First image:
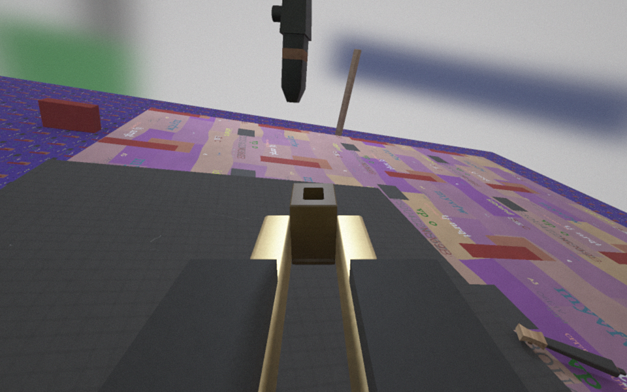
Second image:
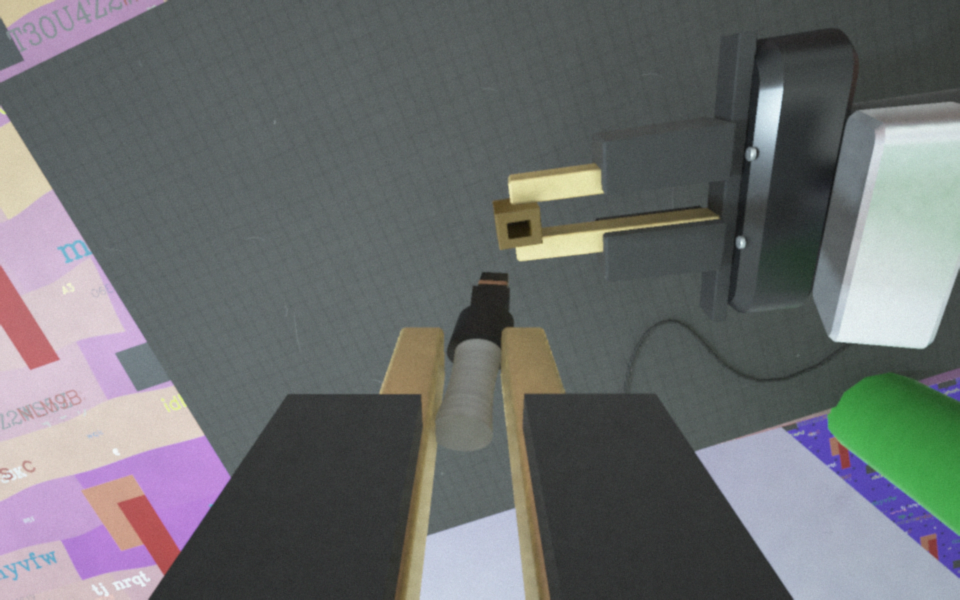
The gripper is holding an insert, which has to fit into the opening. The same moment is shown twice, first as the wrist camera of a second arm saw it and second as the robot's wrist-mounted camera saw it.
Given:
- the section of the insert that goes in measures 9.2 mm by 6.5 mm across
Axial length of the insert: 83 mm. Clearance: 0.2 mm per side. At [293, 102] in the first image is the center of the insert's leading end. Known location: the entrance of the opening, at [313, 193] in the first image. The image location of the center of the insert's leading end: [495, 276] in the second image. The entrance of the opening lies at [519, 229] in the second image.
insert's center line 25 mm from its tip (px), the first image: [297, 16]
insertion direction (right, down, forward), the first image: [0.00, 0.90, 0.44]
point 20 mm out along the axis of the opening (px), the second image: [525, 246]
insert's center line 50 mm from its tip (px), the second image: [480, 345]
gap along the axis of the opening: 27.7 mm
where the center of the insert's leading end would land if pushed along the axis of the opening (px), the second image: [492, 249]
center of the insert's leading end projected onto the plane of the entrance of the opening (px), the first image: [295, 179]
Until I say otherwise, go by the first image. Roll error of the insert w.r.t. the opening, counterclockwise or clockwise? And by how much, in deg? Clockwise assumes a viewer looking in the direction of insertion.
clockwise, 9 deg
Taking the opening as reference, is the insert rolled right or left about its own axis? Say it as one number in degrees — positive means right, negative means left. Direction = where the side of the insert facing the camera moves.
-9
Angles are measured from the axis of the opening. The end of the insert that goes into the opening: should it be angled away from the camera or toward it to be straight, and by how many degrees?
Away from the camera, 7°
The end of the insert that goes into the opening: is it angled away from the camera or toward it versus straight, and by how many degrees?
Toward the camera, 7°
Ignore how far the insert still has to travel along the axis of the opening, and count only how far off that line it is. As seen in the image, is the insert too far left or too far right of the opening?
Too far left
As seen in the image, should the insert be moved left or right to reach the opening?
Right
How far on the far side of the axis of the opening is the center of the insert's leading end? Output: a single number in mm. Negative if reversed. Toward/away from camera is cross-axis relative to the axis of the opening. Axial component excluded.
12.2
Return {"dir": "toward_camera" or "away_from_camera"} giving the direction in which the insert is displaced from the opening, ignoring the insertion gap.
{"dir": "away_from_camera"}
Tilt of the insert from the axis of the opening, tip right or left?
left
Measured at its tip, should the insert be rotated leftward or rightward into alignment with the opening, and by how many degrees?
Rightward, 4°
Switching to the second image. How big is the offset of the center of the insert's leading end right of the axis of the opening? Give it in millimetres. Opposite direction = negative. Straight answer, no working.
-12.5
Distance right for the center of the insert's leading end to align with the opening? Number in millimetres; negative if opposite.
12.5
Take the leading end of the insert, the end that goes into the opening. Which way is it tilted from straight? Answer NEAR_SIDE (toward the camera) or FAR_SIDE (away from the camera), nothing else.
FAR_SIDE
